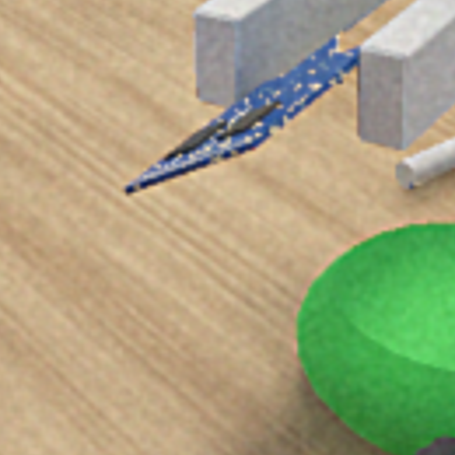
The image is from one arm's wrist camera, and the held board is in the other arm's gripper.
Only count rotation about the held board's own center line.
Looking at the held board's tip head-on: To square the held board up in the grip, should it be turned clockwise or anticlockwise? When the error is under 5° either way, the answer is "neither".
Clockwise
